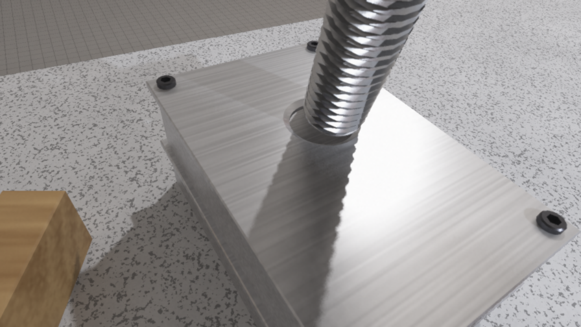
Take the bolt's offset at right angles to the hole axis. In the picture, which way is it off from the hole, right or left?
right
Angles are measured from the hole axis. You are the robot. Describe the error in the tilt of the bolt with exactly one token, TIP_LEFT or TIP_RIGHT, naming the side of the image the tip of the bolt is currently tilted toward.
TIP_LEFT
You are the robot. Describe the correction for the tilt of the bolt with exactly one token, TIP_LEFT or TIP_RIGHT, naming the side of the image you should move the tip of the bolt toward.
TIP_RIGHT
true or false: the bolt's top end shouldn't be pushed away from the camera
false
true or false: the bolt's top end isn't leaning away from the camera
true
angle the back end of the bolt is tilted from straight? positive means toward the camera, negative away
+19°
